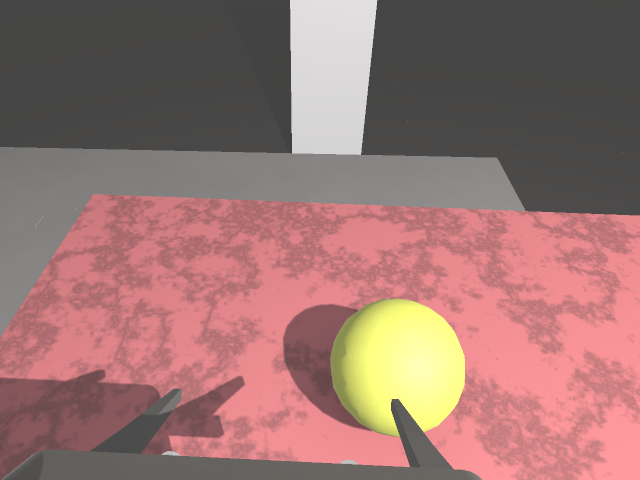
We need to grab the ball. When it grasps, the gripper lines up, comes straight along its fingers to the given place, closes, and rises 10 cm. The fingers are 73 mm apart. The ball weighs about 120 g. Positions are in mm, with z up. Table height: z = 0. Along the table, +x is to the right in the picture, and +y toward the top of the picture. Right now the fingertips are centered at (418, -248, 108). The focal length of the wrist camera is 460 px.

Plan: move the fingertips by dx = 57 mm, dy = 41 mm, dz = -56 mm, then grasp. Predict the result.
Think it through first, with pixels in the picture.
Open fingertips: (334, 376) and (481, 383)
Their height above the table: 52 mm
Way in: clear.
The fingers overlap it by 12 mm from their tips.
They meet a corner or a slope.
That's too steep for friction to hold.
Answer: It slips out as the fingers close.
